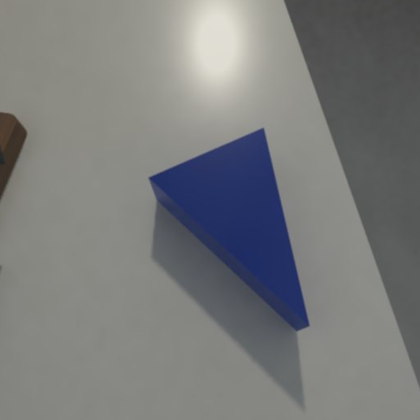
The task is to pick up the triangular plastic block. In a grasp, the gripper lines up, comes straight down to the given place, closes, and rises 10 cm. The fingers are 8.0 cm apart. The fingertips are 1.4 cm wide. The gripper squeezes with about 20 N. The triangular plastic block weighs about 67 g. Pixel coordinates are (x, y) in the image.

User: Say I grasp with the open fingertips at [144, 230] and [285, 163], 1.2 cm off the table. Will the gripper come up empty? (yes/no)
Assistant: no
